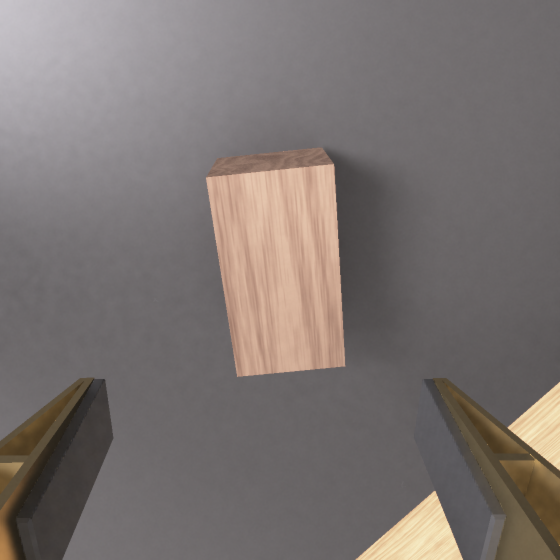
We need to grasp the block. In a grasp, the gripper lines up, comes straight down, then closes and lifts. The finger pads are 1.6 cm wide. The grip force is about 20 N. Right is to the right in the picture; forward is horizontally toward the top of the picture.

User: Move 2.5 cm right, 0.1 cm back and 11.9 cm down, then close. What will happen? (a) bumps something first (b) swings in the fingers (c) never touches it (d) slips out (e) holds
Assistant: a
